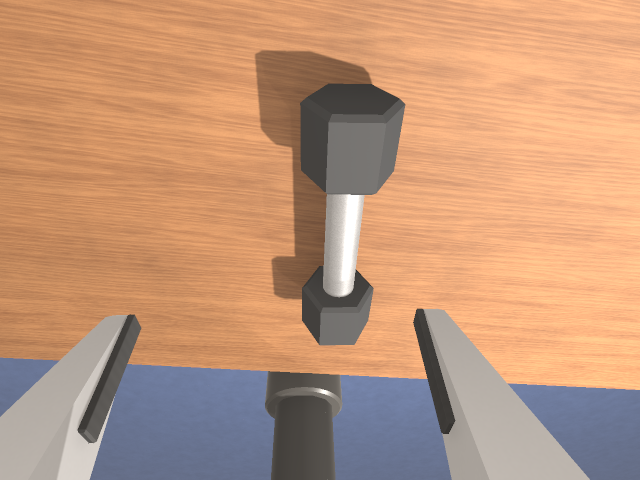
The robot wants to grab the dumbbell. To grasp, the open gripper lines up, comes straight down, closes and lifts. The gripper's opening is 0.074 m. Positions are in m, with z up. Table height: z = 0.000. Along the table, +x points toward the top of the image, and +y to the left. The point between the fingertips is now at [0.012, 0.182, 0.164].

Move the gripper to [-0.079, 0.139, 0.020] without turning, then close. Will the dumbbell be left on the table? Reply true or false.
false

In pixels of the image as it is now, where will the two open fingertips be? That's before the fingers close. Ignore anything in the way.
[306, 234] and [410, 232]

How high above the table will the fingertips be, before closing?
0.020 m

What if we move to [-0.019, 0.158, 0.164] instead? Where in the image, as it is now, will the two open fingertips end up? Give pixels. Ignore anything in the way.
[245, 379] and [473, 374]

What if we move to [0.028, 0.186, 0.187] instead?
[55, 369] and [433, 360]

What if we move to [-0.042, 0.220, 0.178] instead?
[58, 461] and [282, 455]

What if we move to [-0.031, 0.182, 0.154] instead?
[185, 372] and [389, 367]

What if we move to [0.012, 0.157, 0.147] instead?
[240, 273] and [483, 268]

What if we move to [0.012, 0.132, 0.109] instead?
[319, 199] and [514, 196]

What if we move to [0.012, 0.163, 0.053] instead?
[253, 134] and [404, 132]
